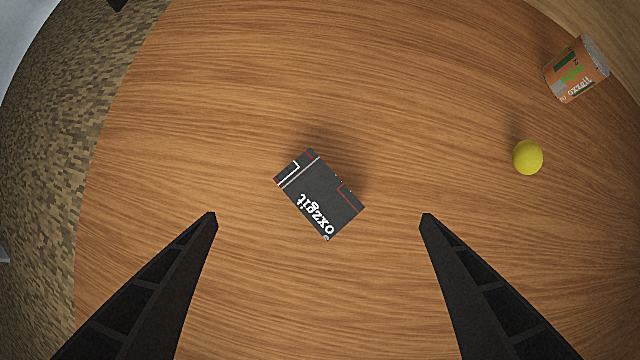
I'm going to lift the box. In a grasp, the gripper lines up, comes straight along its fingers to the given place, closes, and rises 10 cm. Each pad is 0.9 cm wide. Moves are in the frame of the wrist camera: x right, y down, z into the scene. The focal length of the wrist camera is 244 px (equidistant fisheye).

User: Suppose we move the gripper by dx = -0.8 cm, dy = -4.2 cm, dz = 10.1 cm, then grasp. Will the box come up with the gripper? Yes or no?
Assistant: No

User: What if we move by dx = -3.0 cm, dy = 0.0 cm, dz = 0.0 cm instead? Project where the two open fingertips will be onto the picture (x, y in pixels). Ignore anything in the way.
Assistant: (165, 216) and (358, 222)

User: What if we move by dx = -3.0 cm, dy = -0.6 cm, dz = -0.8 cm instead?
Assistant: (155, 205) and (359, 211)

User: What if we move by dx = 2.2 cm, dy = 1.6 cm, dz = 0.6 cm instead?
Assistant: (266, 251) and (451, 246)

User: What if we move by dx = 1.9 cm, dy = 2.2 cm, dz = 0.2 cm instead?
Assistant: (259, 266) and (449, 260)

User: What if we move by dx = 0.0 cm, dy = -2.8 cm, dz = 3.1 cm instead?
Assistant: (238, 163) and (399, 164)

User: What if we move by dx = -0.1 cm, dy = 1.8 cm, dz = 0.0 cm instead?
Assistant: (217, 257) and (416, 258)

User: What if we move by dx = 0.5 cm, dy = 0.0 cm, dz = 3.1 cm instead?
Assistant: (246, 211) and (407, 212)

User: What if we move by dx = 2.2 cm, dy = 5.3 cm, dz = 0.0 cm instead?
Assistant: (269, 323) and (447, 313)
